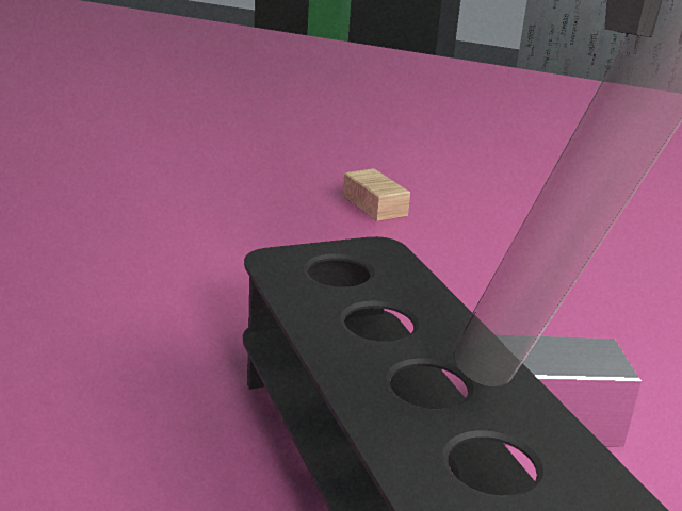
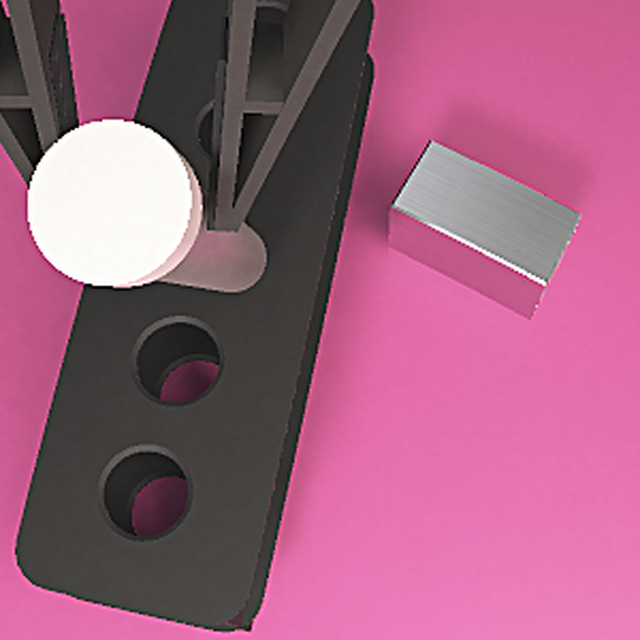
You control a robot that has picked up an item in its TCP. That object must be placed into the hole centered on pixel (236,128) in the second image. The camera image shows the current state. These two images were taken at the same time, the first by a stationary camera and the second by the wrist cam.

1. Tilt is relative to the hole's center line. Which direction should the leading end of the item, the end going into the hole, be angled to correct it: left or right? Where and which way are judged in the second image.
left

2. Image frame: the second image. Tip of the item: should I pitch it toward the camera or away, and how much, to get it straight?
Toward, 20.6°

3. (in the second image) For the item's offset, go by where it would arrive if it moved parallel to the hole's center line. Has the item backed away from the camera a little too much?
No

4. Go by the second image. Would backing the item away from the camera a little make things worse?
No
